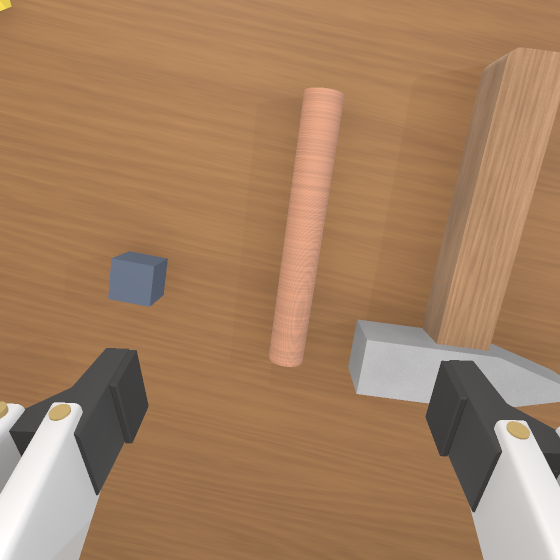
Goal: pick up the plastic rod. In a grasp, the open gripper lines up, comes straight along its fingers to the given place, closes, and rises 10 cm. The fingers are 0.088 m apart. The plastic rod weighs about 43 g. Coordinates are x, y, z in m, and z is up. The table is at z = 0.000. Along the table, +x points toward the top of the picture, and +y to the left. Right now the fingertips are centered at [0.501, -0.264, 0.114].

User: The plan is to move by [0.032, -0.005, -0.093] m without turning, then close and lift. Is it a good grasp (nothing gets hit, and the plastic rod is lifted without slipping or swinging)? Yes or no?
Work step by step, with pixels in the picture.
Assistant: Open fingertips: [214, 236] and [383, 241]
Their height above the table: 0.020 m
Way in: clear.
The fingers overlap it by 0.003 m from their tips.
They meet a corner or a slope.
That's too steep for friction to hold.
Answer: No
